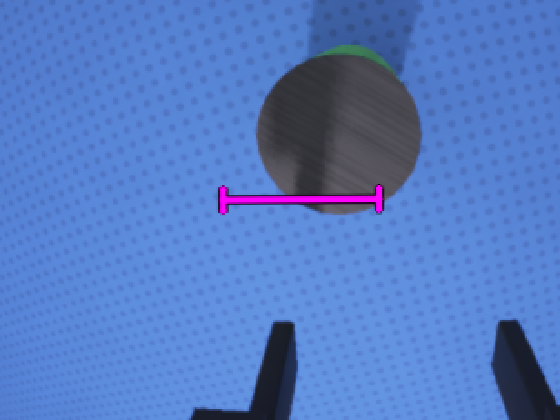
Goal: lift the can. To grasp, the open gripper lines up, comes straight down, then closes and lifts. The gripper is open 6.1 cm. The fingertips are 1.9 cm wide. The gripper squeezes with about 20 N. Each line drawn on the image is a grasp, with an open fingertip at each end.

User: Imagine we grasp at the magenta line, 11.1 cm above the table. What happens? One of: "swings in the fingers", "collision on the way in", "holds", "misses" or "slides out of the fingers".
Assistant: collision on the way in
